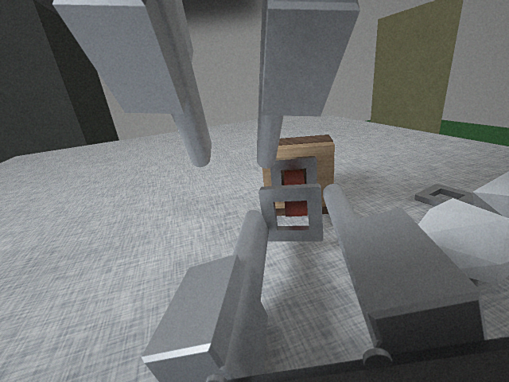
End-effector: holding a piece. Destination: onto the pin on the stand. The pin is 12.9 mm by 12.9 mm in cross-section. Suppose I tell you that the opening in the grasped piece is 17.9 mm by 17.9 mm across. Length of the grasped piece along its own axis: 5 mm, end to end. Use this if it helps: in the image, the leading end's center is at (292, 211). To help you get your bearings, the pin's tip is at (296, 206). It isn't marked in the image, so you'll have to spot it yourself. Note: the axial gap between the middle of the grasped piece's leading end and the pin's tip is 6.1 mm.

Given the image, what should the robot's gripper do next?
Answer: Swing the piece's back end 5.5 degrees right, pivoting on its leading end. Turn it 2.3 degrees clockwise, as seen from its back end. Shift the piece 2.4 mm right. Then slide it straight on.

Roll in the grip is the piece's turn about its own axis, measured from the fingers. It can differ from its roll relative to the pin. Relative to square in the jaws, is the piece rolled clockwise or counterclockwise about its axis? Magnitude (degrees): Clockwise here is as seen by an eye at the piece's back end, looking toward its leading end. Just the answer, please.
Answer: clockwise, 14.5 degrees

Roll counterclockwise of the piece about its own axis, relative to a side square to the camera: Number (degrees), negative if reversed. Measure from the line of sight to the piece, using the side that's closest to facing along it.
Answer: 13.1
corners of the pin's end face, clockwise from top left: (284, 197), (307, 196), (307, 216), (285, 216)
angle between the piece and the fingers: 5.6 degrees
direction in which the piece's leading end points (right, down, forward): [0.21, -0.39, 0.90]
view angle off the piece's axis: 28.1 degrees
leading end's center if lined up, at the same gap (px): (296, 211)
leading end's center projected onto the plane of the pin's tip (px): (291, 206)
